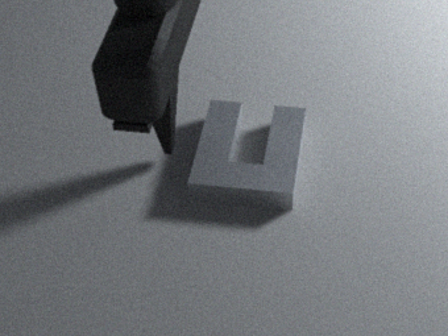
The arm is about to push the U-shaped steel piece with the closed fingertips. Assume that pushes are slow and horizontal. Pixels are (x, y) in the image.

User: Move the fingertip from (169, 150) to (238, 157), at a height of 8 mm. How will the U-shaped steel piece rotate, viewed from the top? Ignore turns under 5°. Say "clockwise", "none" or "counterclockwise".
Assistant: none
